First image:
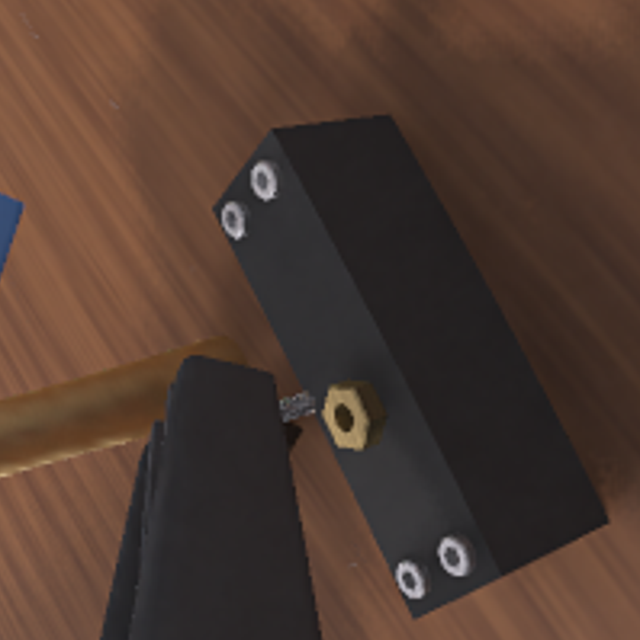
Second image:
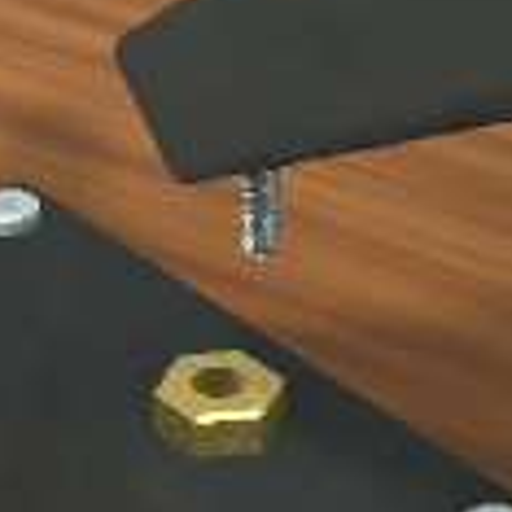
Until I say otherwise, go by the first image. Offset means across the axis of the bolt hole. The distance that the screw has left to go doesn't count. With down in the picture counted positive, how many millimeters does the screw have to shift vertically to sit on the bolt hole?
3.5 mm
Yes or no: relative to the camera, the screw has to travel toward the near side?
No
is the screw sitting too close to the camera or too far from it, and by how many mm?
too close to the camera, 5.4 mm
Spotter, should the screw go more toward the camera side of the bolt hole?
No
